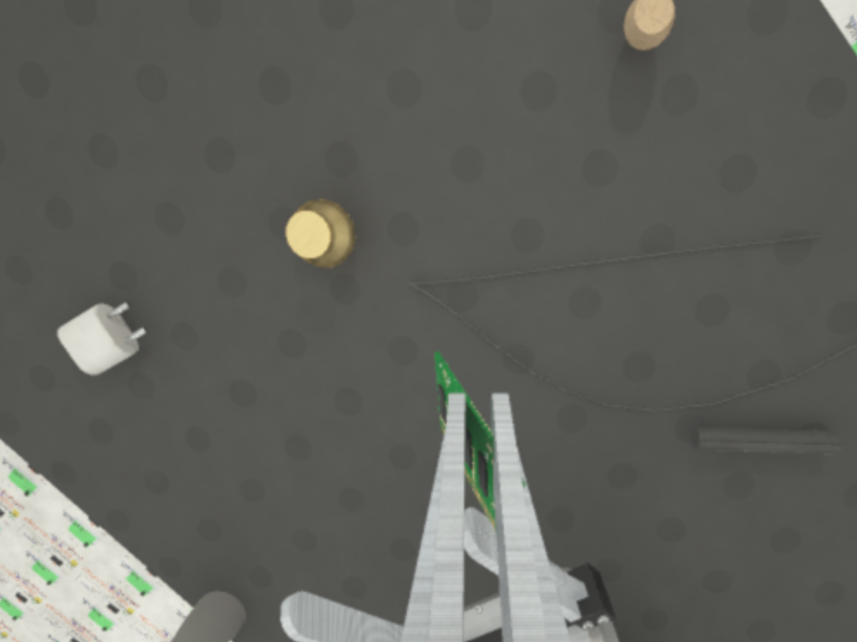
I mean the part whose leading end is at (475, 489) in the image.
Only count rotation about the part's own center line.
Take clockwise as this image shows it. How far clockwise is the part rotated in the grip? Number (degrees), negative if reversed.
-19

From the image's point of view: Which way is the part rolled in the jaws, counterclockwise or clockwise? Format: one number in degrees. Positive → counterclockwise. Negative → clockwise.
19

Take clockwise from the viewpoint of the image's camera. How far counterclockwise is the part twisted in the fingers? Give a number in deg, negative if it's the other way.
19

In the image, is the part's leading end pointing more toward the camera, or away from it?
Away

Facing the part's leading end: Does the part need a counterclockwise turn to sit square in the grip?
Yes
